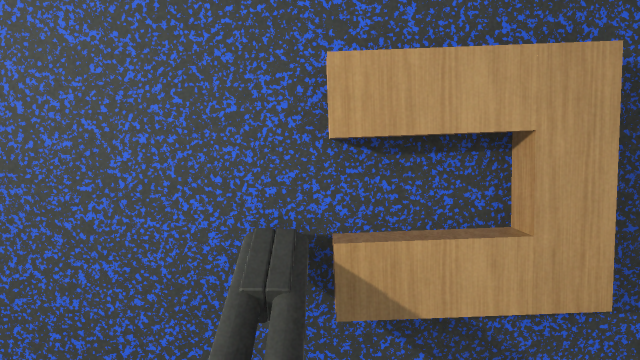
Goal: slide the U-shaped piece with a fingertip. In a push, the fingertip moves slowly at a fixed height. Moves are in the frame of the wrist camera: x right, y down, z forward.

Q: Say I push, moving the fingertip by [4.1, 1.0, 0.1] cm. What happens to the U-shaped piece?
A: It slides, and turns counterclockwise by about 15° (seen from above).

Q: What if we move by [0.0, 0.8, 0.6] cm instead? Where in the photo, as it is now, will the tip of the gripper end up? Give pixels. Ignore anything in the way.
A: [278, 261]

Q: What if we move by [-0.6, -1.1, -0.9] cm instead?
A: [256, 219]

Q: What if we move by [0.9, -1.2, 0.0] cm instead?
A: [300, 213]

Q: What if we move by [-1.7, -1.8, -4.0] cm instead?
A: [196, 203]

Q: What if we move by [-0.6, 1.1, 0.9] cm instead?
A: [263, 267]
